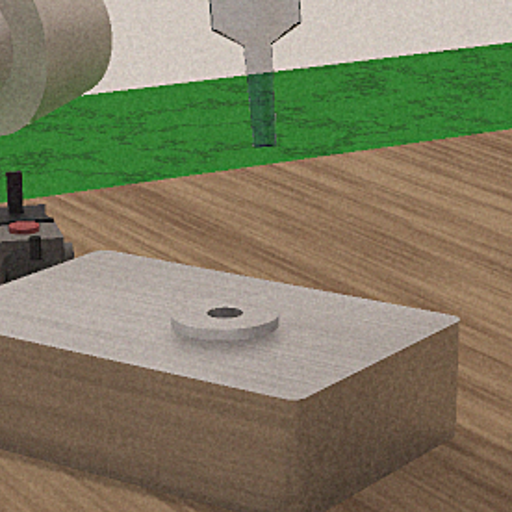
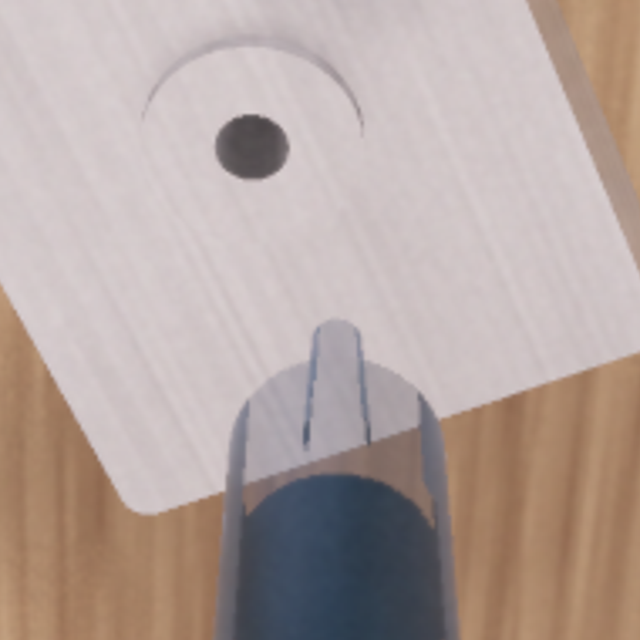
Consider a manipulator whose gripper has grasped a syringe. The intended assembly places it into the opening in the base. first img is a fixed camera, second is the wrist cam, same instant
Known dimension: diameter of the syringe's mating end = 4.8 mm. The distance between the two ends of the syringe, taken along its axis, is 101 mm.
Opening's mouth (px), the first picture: (224, 312)
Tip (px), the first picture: (265, 145)
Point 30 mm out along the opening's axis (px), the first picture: (222, 138)
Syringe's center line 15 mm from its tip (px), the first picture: (258, 53)
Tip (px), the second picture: (336, 341)
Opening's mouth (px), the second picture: (251, 147)
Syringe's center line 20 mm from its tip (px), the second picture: (336, 460)
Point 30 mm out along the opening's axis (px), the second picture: (236, 340)
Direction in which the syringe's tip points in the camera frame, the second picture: [0.00, -0.40, 0.92]
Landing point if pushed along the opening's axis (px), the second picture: (341, 162)
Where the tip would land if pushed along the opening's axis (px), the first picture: (265, 307)
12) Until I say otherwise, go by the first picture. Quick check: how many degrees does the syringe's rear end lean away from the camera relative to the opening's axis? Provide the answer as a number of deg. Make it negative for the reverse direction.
8
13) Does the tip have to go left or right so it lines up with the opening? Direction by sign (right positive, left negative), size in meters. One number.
-0.0070
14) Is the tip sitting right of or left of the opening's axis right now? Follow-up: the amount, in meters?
0.0070 m right
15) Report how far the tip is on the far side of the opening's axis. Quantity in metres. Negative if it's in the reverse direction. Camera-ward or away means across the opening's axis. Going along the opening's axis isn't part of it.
0.0028
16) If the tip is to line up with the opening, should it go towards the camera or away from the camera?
Towards
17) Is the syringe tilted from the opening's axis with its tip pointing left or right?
Right
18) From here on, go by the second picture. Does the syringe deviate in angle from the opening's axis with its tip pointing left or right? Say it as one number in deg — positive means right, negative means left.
0
